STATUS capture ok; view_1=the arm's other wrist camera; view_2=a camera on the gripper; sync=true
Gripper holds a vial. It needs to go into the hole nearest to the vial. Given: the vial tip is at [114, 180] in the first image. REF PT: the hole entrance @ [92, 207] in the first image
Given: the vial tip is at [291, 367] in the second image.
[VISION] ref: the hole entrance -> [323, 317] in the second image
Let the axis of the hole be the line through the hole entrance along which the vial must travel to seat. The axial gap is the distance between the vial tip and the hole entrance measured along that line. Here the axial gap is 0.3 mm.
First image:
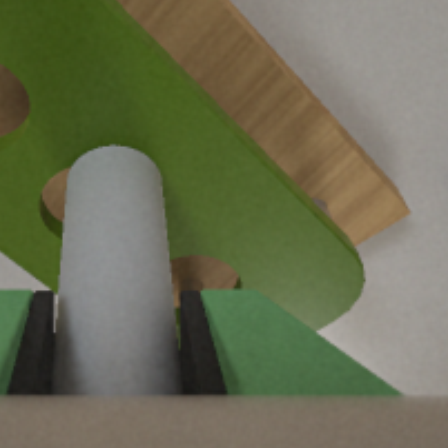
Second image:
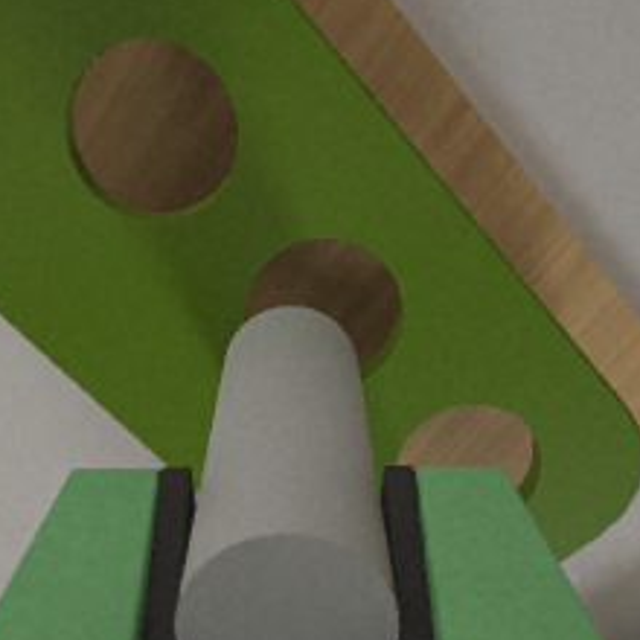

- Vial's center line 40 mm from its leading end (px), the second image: [287, 597]
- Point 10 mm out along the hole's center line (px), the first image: [89, 255]
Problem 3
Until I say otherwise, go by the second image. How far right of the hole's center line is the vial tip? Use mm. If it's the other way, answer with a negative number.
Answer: -3.5
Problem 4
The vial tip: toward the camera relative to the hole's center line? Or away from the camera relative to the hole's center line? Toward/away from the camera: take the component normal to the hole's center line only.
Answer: Away
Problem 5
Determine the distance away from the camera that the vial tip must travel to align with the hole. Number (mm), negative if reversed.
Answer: -4.8
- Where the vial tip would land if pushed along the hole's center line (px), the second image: [291, 366]
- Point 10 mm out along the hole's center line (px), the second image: [328, 354]
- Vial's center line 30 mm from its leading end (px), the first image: [116, 355]
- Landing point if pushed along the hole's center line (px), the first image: [114, 179]
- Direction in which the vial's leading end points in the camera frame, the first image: [-0.01, -0.54, 0.84]
